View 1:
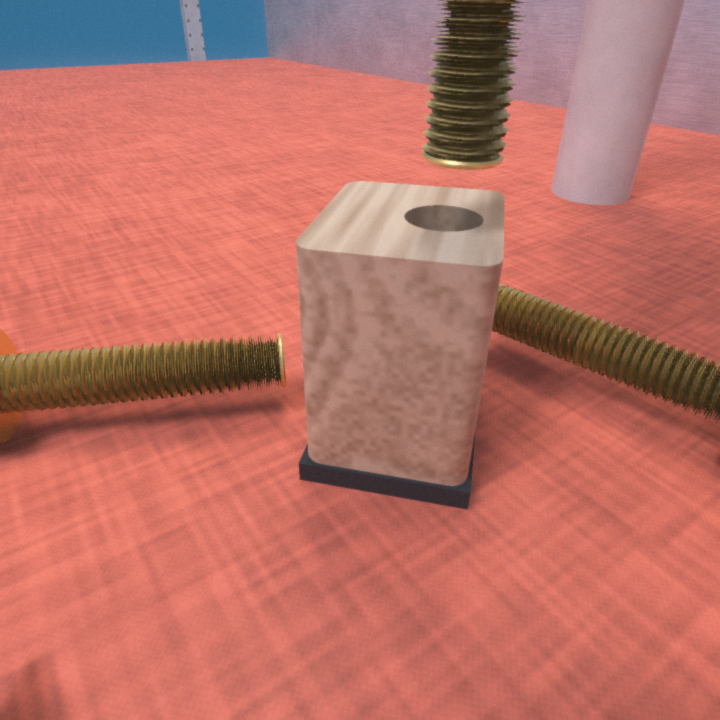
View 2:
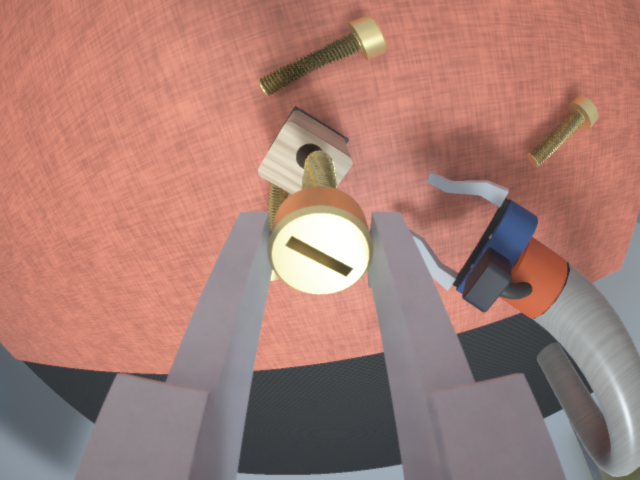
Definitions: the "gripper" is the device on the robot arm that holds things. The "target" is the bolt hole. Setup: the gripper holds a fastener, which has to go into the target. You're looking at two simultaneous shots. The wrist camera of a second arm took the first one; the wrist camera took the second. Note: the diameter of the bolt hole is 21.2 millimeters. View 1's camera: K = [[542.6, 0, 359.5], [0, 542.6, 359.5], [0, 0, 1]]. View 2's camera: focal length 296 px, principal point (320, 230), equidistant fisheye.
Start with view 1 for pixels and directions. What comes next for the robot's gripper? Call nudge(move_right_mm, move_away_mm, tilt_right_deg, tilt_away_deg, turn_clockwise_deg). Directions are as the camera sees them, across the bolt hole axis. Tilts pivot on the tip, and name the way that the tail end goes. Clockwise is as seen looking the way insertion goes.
nudge(-3.1, 6.1, -1, 0, 0)
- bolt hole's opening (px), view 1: (443, 217)
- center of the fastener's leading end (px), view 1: (461, 160)
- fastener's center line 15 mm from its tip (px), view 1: (470, 91)
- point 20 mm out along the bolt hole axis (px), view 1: (451, 138)
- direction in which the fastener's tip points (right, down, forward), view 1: [-0.02, 0.83, 0.55]
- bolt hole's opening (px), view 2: (310, 157)
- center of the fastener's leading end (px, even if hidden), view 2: (319, 164)
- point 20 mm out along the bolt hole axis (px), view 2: (309, 165)
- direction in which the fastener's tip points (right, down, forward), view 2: [-0.01, -0.49, 0.87]
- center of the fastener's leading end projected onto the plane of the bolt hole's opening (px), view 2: (319, 157)
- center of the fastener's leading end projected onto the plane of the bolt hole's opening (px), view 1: (454, 226)
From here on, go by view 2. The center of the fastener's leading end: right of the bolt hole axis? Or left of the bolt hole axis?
right
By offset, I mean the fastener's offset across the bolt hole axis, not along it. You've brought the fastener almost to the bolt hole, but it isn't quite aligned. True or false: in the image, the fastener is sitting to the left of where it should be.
False
